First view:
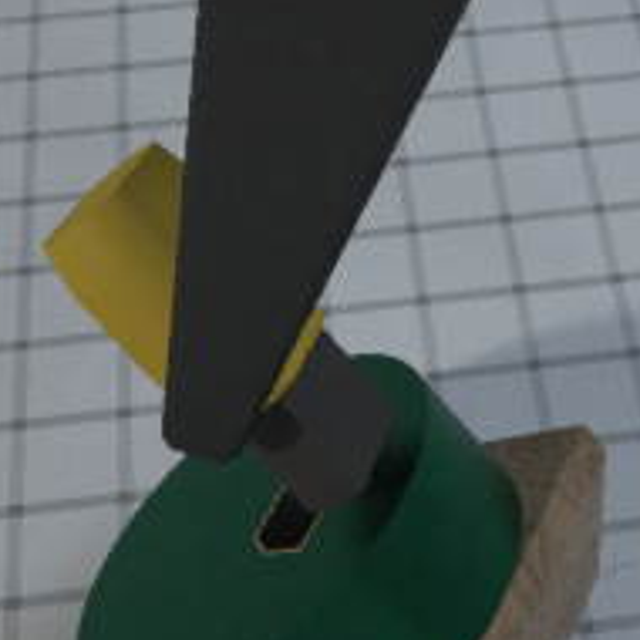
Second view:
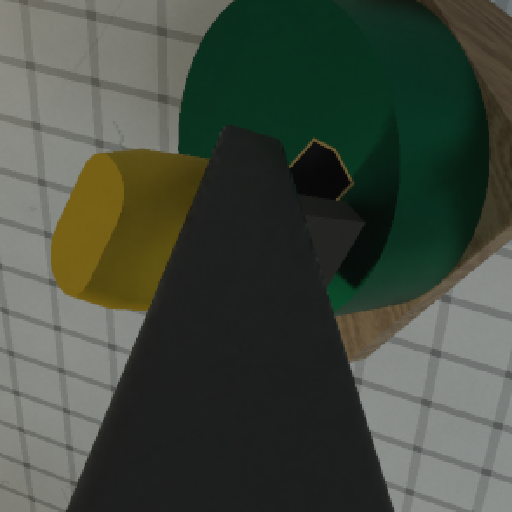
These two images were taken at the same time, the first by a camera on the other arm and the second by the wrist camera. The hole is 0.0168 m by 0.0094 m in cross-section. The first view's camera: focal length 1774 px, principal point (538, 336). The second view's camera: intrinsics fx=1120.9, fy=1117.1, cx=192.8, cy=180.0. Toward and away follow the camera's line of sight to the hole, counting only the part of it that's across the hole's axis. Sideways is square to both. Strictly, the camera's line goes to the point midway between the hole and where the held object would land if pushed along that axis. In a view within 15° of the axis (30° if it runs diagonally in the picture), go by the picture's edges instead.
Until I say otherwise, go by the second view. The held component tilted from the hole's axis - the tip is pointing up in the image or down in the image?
Down

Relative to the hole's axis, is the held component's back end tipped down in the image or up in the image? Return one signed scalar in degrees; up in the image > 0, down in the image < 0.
10

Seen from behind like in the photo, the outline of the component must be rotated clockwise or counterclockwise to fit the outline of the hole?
clockwise

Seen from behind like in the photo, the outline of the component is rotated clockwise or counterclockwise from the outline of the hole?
counterclockwise

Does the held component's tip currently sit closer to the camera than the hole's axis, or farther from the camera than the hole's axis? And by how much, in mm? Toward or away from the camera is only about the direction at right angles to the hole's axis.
Closer, 5.1 mm

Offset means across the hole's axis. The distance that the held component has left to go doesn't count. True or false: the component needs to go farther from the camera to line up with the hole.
True

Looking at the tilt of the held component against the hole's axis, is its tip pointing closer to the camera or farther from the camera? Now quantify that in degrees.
Farther, 2°
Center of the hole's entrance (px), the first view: (305, 493)
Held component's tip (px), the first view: (352, 467)
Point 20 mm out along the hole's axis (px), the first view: (191, 379)
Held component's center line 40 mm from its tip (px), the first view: (104, 197)
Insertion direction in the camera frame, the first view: [0.57, 0.67, 0.48]
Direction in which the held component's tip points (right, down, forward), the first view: [0.61, 0.73, 0.31]
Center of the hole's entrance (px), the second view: (307, 189)
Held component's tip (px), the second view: (323, 249)
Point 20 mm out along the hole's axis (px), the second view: (200, 199)
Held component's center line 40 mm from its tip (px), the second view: (90, 225)
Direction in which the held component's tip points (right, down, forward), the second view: [0.79, 0.11, 0.60]
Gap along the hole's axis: 2.7 mm
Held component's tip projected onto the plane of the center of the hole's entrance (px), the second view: (337, 248)
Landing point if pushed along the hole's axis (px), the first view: (367, 483)

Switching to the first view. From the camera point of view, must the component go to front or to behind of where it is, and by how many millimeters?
To behind, 8.8 mm

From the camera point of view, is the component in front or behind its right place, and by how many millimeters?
In front, 8.8 mm

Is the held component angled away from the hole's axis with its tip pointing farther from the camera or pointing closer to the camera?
Closer

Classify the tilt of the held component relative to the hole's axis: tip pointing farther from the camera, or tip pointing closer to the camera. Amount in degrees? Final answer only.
Closer, 10°

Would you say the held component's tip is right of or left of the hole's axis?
Right

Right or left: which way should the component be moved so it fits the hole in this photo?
left
